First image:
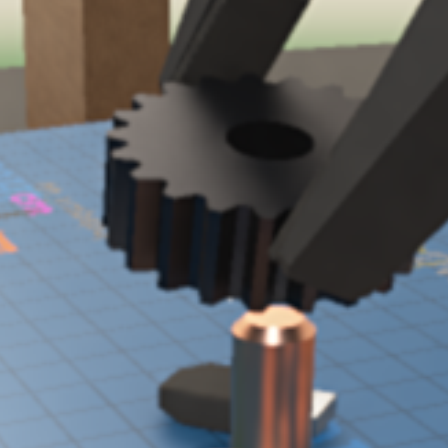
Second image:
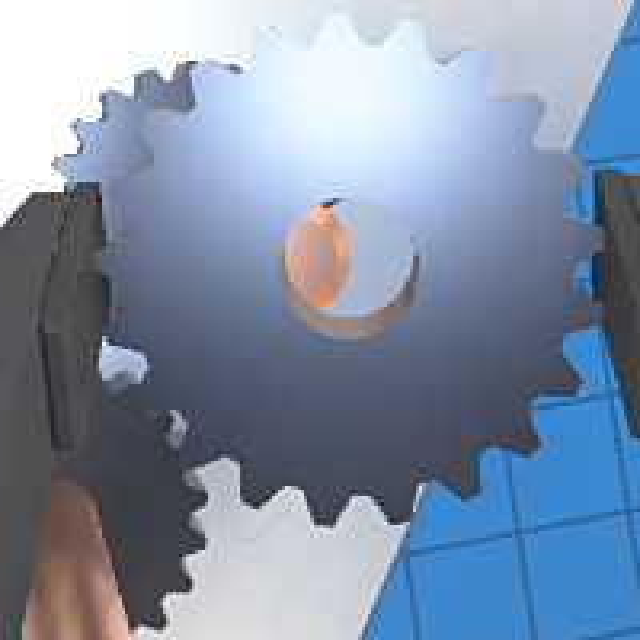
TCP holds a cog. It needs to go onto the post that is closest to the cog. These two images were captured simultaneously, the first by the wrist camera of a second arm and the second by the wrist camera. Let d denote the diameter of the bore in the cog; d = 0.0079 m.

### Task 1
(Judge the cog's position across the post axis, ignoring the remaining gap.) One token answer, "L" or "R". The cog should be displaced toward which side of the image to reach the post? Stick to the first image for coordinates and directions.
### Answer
R

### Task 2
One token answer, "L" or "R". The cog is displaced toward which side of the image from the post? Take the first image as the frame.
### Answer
L

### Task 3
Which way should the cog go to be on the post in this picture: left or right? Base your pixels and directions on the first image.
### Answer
right

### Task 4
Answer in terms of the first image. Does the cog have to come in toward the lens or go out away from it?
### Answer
in

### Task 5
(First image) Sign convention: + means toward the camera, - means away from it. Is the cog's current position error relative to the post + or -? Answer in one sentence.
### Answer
The error is -.

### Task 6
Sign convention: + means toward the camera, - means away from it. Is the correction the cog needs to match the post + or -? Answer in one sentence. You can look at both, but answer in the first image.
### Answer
The correction is +.

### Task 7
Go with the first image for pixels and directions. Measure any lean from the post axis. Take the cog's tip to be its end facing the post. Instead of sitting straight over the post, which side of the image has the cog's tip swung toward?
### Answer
Left

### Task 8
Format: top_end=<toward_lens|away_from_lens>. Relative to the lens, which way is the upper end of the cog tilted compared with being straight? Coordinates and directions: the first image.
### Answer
top_end=toward_lens

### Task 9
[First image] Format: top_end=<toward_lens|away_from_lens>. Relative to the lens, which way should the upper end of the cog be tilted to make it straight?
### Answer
top_end=away_from_lens

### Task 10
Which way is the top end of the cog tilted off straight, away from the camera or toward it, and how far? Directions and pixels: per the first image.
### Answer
Toward the camera, 11 degrees
